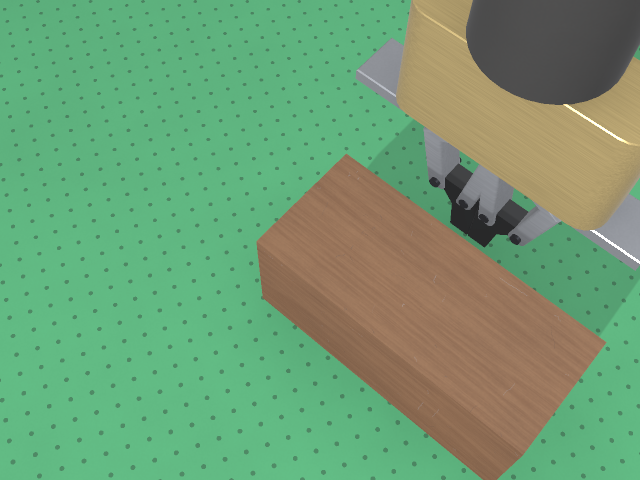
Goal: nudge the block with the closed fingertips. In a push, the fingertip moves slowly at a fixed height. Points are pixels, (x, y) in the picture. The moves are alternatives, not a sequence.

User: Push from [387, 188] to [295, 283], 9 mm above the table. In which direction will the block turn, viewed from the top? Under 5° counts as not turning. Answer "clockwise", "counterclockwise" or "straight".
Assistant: counterclockwise

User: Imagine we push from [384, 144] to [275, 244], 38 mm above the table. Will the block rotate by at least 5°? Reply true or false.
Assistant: true
